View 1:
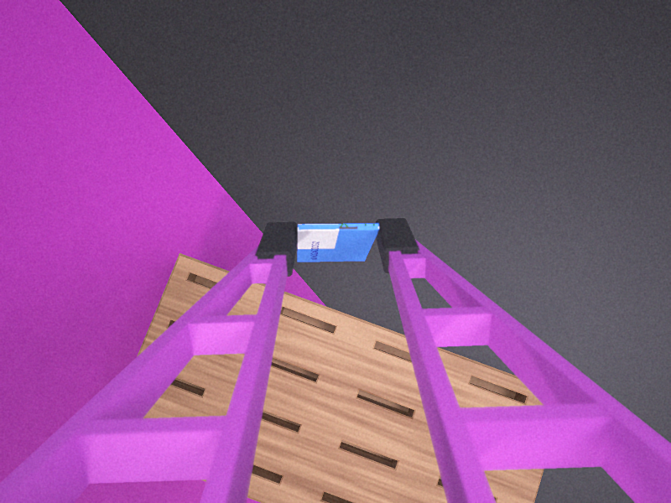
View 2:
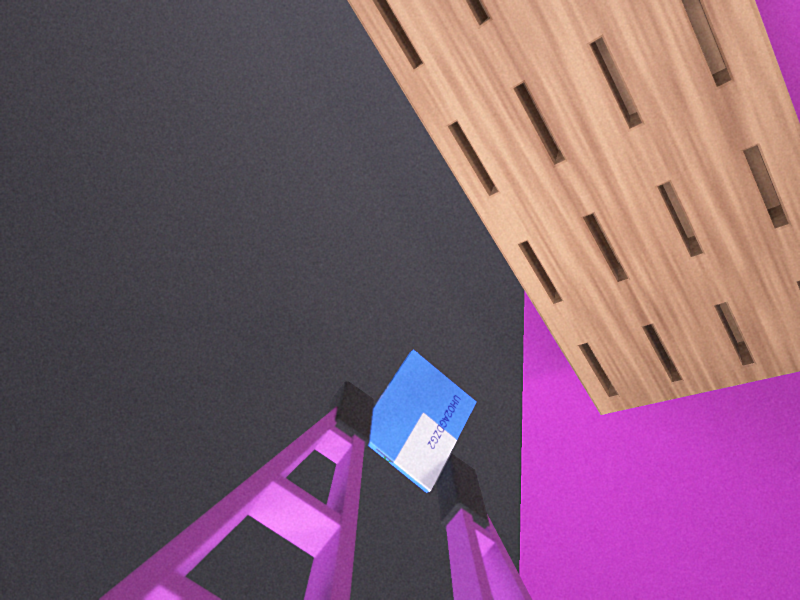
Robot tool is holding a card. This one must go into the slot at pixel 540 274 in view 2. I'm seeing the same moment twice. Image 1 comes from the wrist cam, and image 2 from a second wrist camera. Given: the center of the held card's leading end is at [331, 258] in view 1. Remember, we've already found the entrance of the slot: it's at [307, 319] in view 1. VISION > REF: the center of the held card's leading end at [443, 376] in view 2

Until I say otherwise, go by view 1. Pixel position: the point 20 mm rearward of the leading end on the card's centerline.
[335, 240]
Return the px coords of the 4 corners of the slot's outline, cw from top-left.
[282, 306], [336, 326], [333, 333], [279, 313]
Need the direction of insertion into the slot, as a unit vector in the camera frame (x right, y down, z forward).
[-0.01, 0.14, 0.99]
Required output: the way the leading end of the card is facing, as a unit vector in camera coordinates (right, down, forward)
[-0.08, 0.31, 0.95]
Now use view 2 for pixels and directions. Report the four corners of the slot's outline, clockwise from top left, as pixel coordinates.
[517, 245], [527, 241], [562, 301], [553, 305]
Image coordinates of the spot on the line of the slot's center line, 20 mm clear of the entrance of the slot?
[532, 308]
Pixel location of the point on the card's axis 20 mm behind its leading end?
[413, 428]
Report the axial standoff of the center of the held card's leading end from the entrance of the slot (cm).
4.53 cm
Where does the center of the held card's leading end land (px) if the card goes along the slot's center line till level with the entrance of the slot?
[476, 292]
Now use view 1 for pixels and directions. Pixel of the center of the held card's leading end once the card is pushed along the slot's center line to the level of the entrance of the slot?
[330, 271]
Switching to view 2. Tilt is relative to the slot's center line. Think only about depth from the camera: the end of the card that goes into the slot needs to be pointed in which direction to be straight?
Away from the camera
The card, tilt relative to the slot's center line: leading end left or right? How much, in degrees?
Right, 8.1°
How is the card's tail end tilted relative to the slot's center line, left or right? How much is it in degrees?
Left, 8.1°
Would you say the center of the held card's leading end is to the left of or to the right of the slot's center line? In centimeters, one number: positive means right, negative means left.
-1.88
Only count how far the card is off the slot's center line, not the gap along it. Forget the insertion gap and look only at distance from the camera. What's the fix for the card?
Move it toward the camera.
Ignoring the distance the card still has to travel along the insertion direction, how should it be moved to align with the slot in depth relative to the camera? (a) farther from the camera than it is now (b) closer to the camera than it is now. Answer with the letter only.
b
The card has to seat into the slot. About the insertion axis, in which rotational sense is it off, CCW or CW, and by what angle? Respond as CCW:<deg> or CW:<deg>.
CCW:21.9
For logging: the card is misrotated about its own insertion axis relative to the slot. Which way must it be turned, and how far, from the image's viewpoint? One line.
clockwise 21.9 degrees
